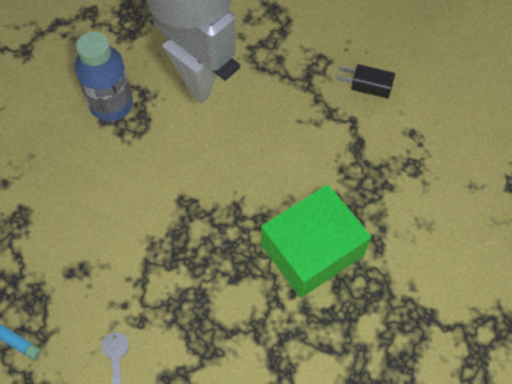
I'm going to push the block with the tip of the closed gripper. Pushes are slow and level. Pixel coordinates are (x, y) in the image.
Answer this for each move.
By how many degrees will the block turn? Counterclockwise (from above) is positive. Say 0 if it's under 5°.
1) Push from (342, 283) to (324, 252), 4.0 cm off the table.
0
